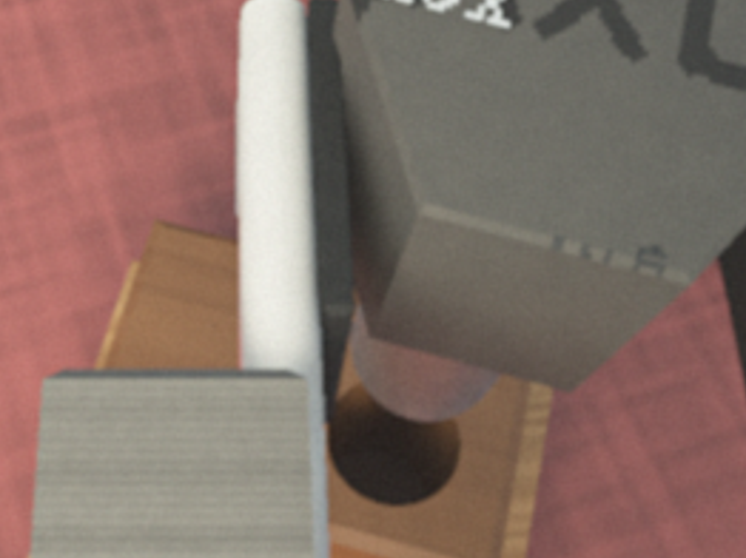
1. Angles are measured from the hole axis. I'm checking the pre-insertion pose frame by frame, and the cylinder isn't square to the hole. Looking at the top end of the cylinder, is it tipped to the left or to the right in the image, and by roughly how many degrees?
To the right, about 3°
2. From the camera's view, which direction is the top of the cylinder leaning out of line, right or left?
Right
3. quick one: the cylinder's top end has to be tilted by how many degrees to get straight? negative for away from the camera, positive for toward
-10°
